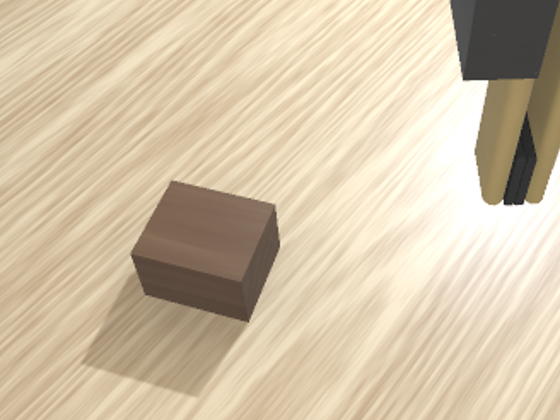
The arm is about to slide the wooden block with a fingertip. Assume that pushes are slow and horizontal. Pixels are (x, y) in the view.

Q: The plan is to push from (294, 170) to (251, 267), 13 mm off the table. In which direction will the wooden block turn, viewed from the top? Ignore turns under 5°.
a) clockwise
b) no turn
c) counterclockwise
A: a
